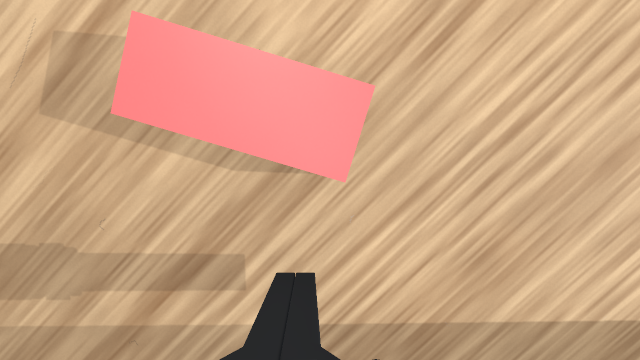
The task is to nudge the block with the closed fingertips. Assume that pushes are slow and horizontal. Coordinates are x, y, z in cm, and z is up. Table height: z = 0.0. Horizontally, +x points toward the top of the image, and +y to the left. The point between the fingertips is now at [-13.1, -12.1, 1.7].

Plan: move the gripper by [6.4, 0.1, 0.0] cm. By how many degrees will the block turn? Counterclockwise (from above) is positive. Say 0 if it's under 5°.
27
